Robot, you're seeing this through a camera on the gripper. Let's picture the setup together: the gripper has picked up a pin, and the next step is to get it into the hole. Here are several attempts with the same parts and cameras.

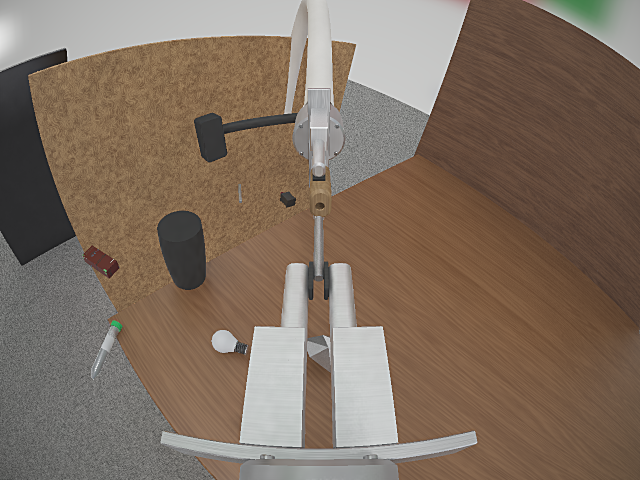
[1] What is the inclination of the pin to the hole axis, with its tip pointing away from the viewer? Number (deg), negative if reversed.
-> 0
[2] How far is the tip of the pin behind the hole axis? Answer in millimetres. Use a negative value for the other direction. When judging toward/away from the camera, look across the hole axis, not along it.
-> -3.3
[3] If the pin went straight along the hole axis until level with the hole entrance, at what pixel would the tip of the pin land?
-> [318, 202]
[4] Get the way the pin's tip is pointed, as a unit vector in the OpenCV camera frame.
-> [0.00, -0.65, 0.76]

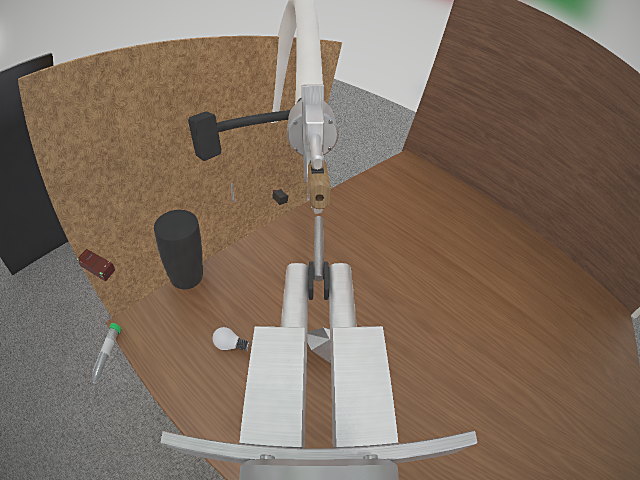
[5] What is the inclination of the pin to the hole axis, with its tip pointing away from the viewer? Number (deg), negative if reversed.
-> 0
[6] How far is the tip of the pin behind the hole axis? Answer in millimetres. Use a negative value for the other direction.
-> -1.4
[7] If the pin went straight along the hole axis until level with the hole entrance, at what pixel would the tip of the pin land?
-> [316, 197]
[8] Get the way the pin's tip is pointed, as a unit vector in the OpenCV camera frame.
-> [0.00, -0.65, 0.76]

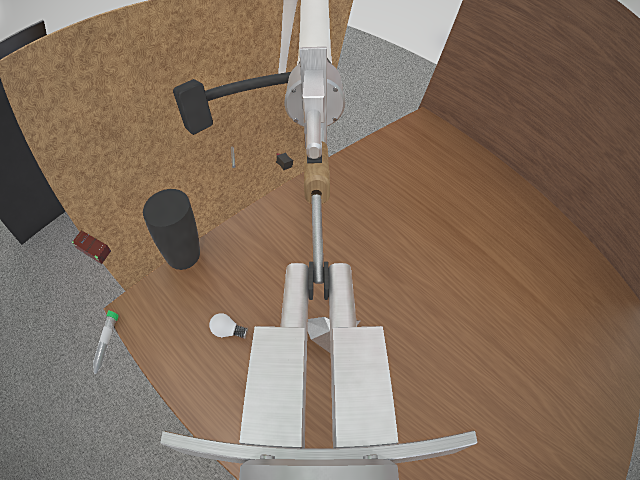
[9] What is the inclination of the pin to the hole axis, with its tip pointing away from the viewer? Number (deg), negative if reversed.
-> -20
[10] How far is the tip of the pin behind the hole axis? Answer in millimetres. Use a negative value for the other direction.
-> -2.9
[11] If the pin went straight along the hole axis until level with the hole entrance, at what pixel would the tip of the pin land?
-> [316, 190]
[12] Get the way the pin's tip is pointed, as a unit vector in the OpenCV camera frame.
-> [-0.03, -0.95, 0.32]

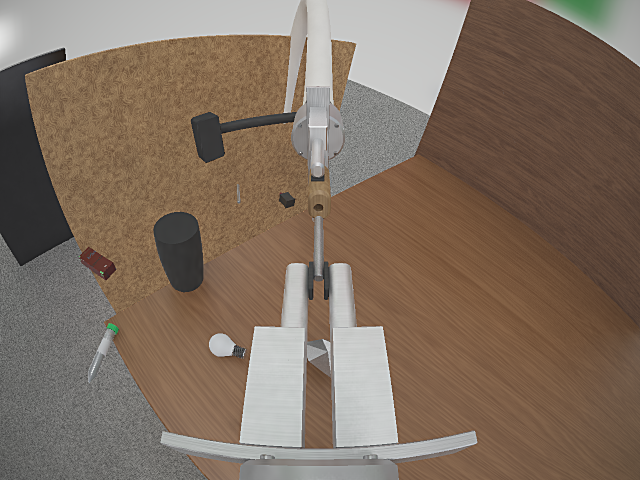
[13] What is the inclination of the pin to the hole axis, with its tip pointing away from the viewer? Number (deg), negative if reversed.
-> 0
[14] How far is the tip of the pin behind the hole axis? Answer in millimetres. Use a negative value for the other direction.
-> 0.0
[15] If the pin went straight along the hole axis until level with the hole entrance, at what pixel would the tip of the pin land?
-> [318, 208]
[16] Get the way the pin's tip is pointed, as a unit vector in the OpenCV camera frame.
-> [0.00, -0.65, 0.76]

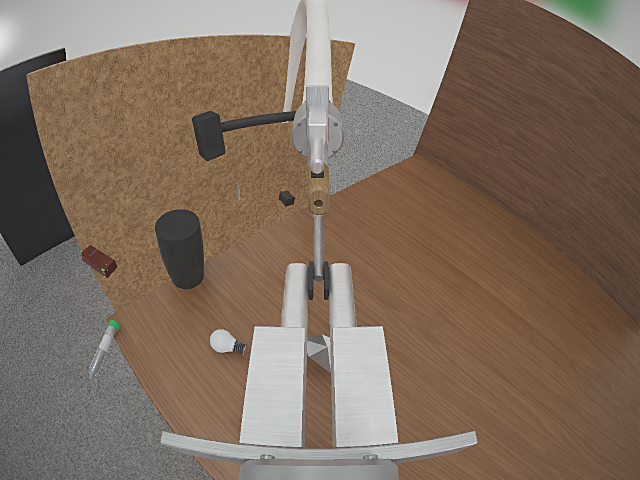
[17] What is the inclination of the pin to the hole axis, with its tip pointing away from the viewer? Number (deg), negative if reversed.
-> 0
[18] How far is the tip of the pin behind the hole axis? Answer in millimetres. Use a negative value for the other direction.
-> -0.1
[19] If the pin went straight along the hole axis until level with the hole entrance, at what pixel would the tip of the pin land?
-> [318, 203]
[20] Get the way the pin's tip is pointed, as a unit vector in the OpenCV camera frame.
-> [-0.01, -0.65, 0.76]

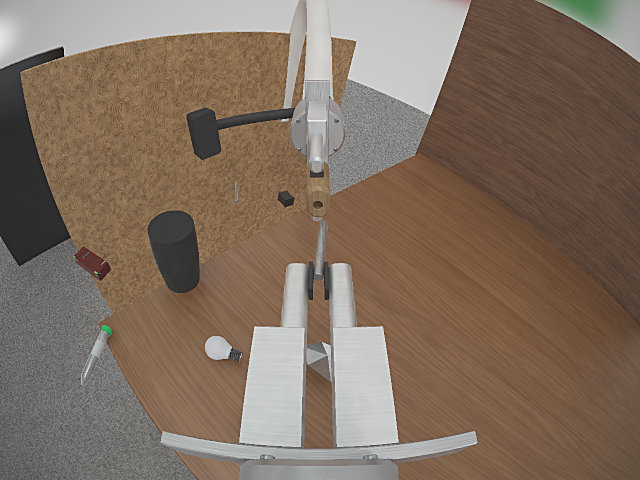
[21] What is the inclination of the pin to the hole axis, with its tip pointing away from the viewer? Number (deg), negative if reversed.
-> 5
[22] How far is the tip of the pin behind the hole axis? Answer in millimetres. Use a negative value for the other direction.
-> 12.1
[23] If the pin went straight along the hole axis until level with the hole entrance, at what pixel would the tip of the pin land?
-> [323, 219]
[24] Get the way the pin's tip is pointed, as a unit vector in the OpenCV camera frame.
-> [0.06, -0.59, 0.81]

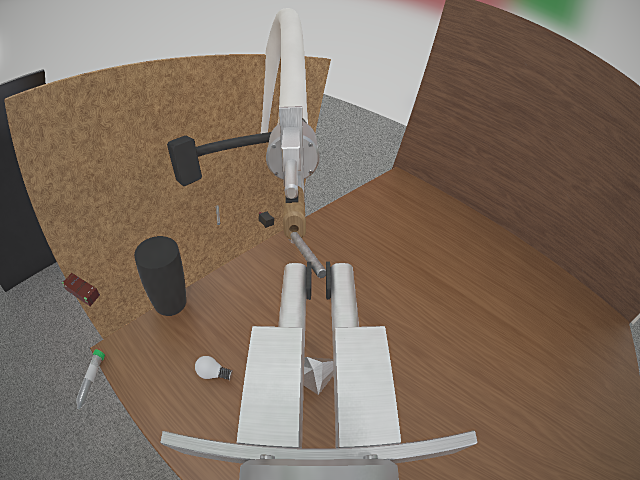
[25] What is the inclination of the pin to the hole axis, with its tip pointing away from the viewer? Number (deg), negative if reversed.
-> 13
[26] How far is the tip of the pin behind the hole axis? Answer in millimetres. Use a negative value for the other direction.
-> -1.4
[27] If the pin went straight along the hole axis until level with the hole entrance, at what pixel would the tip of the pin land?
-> [294, 227]
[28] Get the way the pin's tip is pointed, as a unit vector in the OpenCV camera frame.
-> [-0.36, -0.40, 0.84]

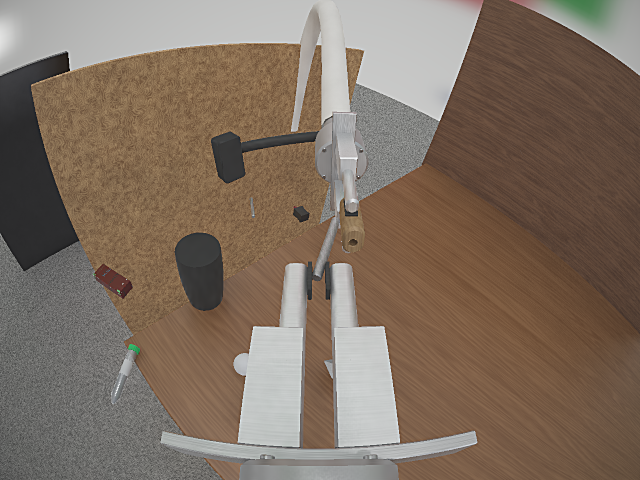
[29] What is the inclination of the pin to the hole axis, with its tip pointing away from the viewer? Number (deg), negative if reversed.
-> 2
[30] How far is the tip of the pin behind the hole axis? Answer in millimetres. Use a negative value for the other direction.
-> -25.9
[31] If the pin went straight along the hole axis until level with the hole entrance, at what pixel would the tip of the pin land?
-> [335, 217]
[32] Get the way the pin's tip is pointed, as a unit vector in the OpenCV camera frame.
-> [0.24, -0.63, 0.74]
